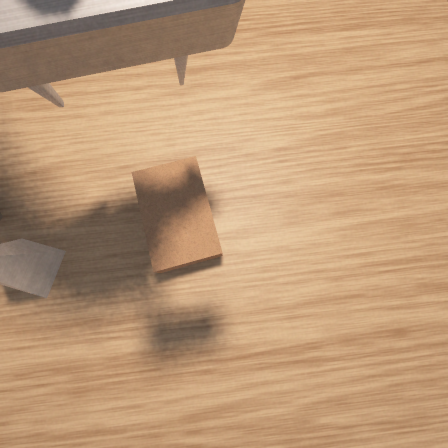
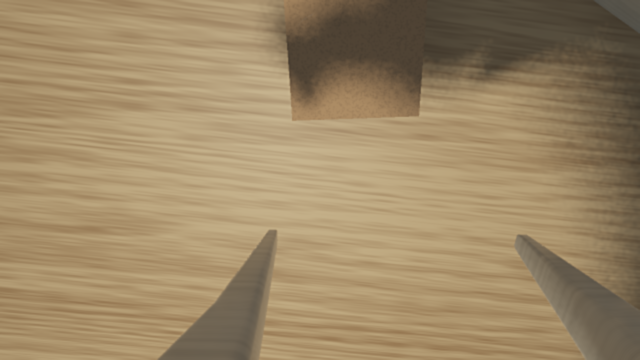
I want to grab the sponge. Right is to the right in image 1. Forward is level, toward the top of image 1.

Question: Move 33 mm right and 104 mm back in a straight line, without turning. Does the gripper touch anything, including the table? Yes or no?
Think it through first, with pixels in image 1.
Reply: Path of the gripper's tip: (122, 93) to (161, 234)
Height above the table: 121 mm to 121 mm
Nothing is in the way.
Answer: No
